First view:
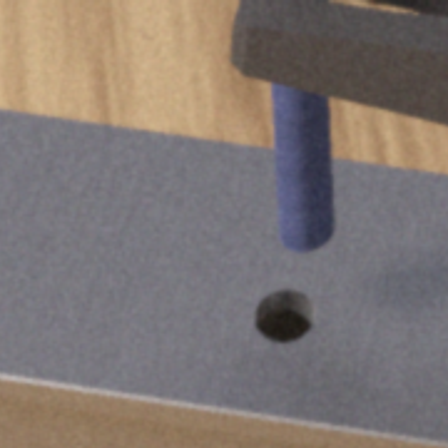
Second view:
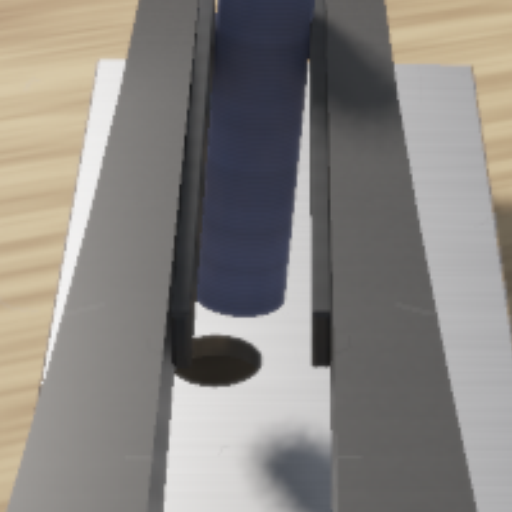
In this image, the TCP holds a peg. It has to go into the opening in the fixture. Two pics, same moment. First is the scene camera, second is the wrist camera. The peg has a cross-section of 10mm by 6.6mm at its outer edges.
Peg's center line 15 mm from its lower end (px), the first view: (302,120)
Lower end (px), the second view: (239,296)

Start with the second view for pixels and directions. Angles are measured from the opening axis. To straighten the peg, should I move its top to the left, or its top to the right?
Top to the left

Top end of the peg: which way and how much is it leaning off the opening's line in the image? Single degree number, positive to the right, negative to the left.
4°
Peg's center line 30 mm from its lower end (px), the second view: (261,56)
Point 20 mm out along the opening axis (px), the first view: (294,181)
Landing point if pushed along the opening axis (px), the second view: (238,371)

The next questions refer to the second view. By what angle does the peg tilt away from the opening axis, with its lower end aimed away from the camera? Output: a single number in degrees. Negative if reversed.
-6

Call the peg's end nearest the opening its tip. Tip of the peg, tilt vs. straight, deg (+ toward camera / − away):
6°

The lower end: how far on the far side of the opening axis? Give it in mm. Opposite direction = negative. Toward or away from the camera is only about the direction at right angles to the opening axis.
-1.6

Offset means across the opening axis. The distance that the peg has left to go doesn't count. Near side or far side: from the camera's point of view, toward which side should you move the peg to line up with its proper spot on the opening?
Far side
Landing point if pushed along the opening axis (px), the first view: (301,304)
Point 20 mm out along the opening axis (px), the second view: (216,223)
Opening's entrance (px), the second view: (215,360)
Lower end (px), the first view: (306,230)
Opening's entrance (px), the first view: (285,316)
